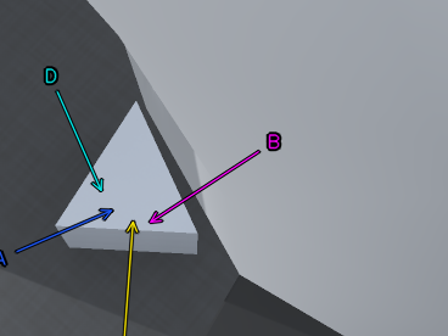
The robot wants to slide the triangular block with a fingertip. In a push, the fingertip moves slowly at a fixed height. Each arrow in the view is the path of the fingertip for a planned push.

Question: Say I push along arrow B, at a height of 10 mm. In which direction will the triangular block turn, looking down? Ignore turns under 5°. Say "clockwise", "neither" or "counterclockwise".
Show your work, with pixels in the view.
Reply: The push goes from (258, 151) to (150, 222).
In the view, it goes mostly left.
The center of mass is at (133, 198). Projected to the push's height, it's at (134, 203).
The push's line passes below the center of mass.
Pushing left, below the center of mass, turns it clockwise.
Answer: clockwise
